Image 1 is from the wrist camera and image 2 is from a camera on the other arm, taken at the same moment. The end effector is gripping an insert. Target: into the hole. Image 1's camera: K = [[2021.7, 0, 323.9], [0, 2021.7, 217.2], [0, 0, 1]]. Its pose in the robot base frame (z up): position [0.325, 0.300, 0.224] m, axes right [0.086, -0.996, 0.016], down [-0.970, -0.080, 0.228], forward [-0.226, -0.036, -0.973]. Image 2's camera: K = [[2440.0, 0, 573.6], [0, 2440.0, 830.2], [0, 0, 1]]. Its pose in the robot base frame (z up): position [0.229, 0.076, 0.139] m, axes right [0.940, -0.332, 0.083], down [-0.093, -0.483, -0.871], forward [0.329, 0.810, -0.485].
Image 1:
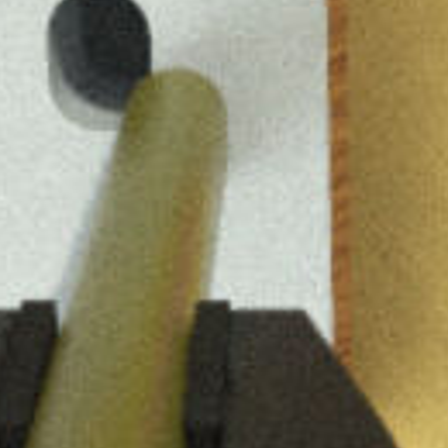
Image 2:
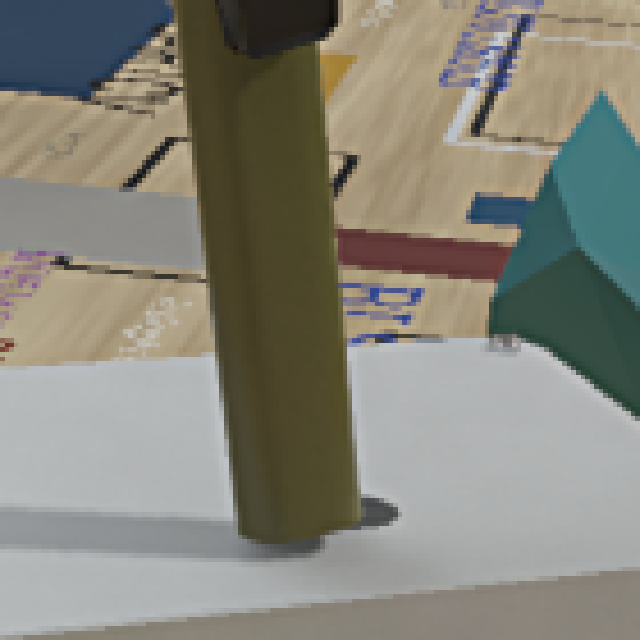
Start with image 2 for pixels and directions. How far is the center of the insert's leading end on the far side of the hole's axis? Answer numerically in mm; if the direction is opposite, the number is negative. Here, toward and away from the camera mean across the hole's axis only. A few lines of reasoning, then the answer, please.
Leading end at [299, 521], hole at [337, 513]
Gap along the axis ≈ 2.6 mm
Pushed straight in, it lands at [298, 544]
Its miss has a component of 32.9 px towards the camera
Scale that way ≈ 3.59 px/mm
Offset = 32.9 / 3.59 = 9.2 mm
So: -9.2

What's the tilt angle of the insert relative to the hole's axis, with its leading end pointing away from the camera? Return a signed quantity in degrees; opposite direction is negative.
2

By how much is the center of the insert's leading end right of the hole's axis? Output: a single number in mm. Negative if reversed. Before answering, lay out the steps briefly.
Leading end at [299, 521], hole at [337, 513]
Gap along the axis ≈ 2.6 mm
Pushed straight in, it lands at [298, 544]
Its miss has a component of 37.9 px left
Scale that way ≈ 9.42 px/mm
Offset = 37.9 / 9.42 = 4.0 mm
So: -4.0

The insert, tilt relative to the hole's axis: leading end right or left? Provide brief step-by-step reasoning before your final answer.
Leading end at [299, 521]
30 mm back along its center line: [269, 240]
If it were straight, that would be at [308, 237]
The difference has a component of 38.5 px left
At about 10.25 px/mm, that's 38.5 / 10.25 = 3.8 mm
Its back end leans asin(3.8 / 30) = 7° that way, so its leading end points right
So: Right

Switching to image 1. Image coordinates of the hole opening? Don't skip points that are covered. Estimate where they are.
[99, 59]

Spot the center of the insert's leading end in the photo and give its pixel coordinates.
[177, 137]

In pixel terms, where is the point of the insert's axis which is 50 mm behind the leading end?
[130, 365]

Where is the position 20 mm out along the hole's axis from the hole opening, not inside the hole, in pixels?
[77, 96]

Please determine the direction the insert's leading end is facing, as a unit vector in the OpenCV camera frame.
[0.00, -0.35, 0.94]

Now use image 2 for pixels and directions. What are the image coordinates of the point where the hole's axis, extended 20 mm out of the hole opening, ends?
[344, 334]

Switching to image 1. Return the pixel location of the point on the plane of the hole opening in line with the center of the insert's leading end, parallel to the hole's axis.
[179, 132]

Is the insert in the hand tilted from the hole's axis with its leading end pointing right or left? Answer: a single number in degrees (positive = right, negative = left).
1
